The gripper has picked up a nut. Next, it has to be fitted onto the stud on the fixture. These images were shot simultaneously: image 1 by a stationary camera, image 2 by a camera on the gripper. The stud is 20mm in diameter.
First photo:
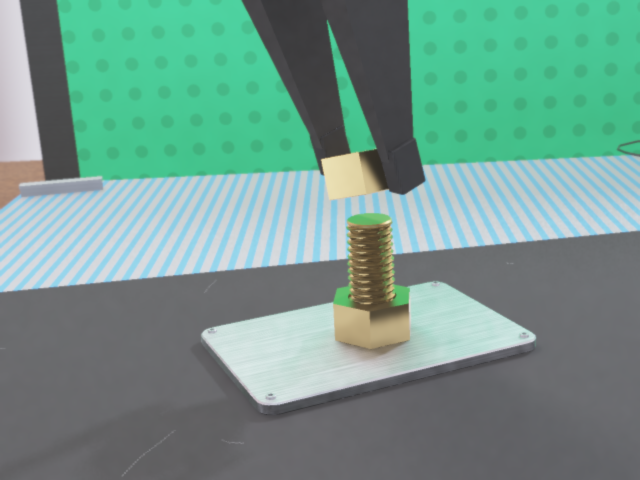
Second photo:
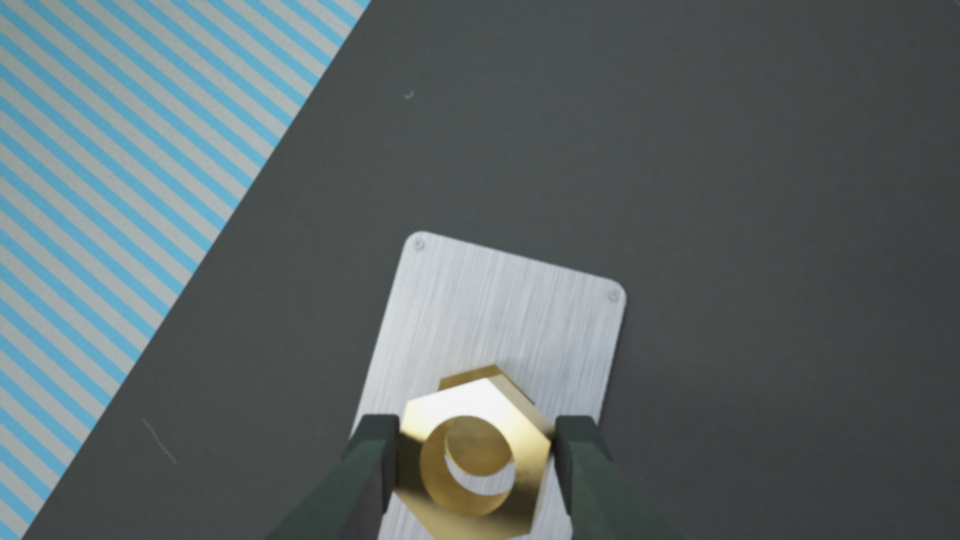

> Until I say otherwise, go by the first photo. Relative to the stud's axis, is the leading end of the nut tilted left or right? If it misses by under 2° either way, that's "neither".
right
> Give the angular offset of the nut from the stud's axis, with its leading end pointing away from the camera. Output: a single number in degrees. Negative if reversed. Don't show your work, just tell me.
-12
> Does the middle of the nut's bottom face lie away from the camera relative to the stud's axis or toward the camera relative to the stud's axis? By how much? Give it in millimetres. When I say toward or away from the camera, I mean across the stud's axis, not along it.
toward, 0.8 mm
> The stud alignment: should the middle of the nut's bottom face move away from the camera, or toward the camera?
away
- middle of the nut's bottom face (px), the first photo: (369, 191)
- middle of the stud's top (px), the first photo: (369, 218)
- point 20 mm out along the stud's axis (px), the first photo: (367, 172)
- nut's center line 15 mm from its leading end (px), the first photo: (362, 156)
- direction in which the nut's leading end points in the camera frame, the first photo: [0.19, 0.98, 0.09]
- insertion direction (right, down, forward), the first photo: [0.05, 0.95, 0.30]
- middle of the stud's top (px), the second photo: (481, 439)
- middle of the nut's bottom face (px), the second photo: (485, 449)
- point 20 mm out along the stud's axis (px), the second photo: (481, 457)
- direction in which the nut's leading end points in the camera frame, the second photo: [0.25, 0.13, 0.96]
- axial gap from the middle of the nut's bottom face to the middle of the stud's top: 11.8 mm
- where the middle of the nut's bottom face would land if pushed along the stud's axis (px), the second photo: (484, 440)
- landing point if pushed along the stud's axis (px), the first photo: (370, 219)
